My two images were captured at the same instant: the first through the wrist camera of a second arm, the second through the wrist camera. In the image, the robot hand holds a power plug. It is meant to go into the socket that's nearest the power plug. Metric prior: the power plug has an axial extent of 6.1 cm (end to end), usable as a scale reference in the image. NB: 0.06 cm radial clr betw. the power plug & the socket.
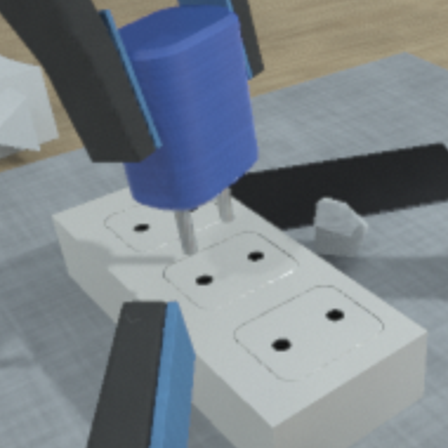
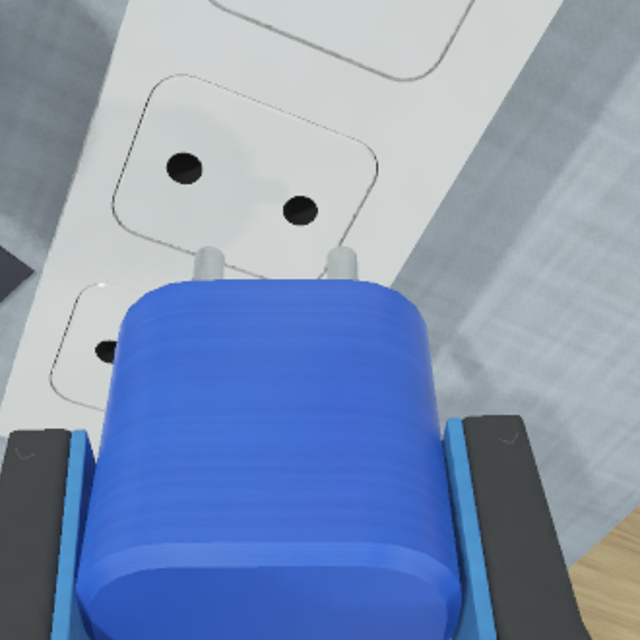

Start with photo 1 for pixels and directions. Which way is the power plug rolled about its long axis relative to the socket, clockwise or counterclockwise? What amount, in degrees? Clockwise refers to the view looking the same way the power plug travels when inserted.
counterclockwise, 23°

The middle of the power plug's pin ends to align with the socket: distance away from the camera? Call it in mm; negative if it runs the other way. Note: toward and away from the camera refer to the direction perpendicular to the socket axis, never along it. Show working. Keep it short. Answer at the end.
Photo 1: tip at [209, 235], socket at [230, 268]
Photo 2: tip at [275, 256], socket at [243, 190]
Let g be the gap along the axis, d the offset away from photo 1's camera, and s the offset to the right in photo 1
s ≈ -4.7 mm
In photo 1 it looks 10.2 mm out along the axis: 0.81 g + 0.58 d + 0.01 s = 10.2
In photo 2 it looks 5.2 mm across the axis (right is positive): -0.73 d - 0.69 s = 5.2
Solving: g = 14.6 mm, d = -2.7 mm
So: 2.7

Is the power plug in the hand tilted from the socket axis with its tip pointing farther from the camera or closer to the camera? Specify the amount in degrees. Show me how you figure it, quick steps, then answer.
If it were straight, the power plug would be seen about 57° from end-on
It's seen about 60° from end-on
Its rear end leans 60 - 57 = 3° farther from the camera, so its tip points closer to the camera
So: closer, 3°

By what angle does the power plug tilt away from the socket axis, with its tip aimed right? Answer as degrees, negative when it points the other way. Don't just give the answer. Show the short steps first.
Tip at [209, 235]
50 mm back along its center line: [175, 70]
If it were straight, that would be at [185, 72]
The difference has a component of 9.7 px left
At about 3.98 px/mm, that's 9.7 / 3.98 = 2.4 mm
Its rear end leans asin(2.4 / 50) = 3° that way, so its tip points right
So: 3
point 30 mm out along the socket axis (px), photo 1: [219, 183]
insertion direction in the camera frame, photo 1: [0.01, 0.80, 0.60]
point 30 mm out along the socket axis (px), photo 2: [236, 311]
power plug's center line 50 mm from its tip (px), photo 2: [270, 539]
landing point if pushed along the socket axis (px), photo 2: [276, 201]
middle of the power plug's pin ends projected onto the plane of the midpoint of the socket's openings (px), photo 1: [215, 275]

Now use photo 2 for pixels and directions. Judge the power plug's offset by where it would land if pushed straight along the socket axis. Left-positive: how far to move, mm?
5.2 mm

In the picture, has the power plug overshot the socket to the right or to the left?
It has overshot to the right.
